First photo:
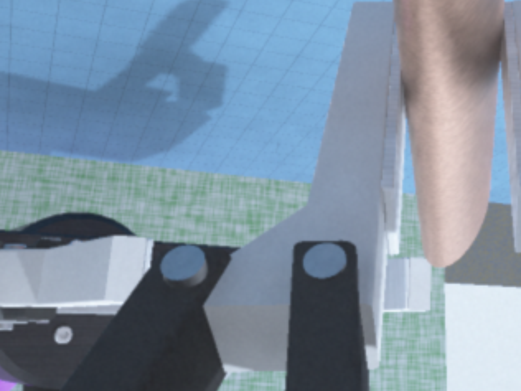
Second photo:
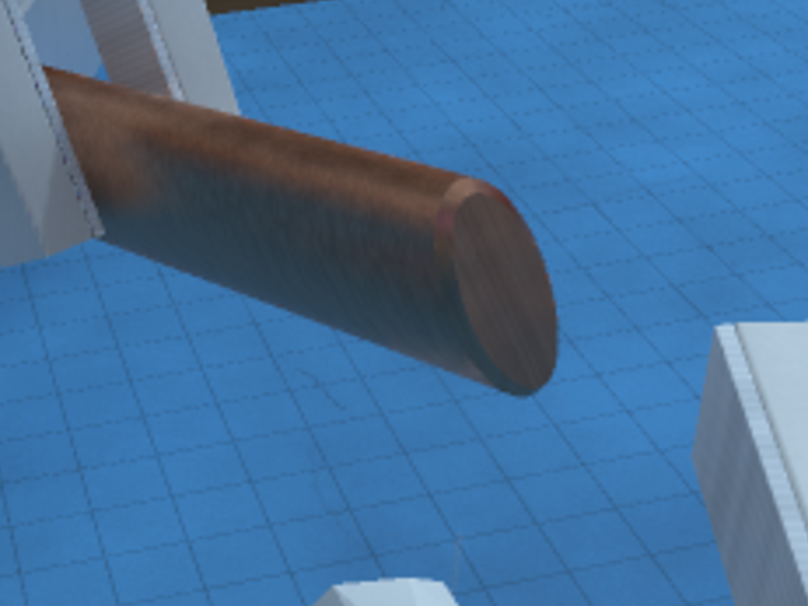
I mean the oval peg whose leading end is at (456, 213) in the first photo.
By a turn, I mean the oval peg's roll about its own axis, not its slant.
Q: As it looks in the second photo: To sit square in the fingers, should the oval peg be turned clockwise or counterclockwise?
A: clockwise
